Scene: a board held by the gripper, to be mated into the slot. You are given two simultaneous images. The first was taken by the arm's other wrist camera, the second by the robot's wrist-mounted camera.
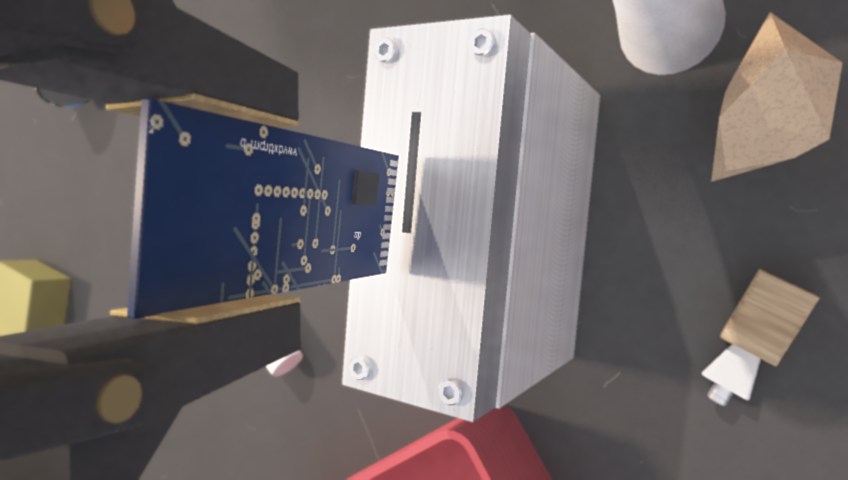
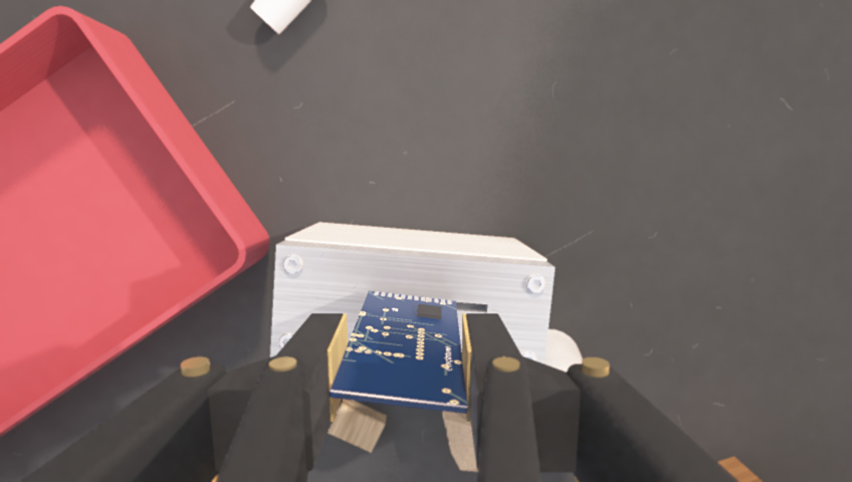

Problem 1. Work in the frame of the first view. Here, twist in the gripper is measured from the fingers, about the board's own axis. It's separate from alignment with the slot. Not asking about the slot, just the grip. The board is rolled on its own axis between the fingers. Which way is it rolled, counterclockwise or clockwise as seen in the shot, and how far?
Clockwise, 7°
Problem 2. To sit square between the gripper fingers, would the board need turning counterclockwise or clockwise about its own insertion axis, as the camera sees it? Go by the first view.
Counterclockwise
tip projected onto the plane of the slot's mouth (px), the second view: (412, 295)
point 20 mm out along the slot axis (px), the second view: (446, 321)
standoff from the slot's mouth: 4 mm
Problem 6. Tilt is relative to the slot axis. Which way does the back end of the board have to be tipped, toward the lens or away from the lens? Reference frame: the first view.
Away from the lens
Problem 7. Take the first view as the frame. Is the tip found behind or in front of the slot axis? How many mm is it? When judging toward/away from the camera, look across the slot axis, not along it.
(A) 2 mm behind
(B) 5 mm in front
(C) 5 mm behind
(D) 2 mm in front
A
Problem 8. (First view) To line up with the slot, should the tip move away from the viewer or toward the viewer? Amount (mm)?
toward, 2 mm
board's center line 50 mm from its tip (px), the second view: (402, 368)
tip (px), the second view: (412, 298)
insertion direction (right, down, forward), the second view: [-0.01, -0.11, 0.99]
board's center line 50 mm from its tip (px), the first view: (228, 211)
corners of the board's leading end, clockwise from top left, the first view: (393, 154), (399, 155), (386, 273), (380, 272)
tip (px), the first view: (390, 214)
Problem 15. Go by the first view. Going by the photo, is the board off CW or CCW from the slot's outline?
It's off 2° CW.
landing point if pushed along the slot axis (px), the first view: (399, 215)
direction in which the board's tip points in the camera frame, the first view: [0.41, -0.03, 0.91]
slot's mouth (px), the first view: (411, 172)
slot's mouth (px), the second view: (443, 305)
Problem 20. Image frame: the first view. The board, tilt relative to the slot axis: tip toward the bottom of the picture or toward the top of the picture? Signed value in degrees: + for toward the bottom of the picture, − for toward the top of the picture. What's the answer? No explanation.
-1
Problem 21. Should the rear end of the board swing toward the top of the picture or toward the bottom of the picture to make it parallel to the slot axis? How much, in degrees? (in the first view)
up, 1 degree
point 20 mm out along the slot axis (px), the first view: (358, 162)
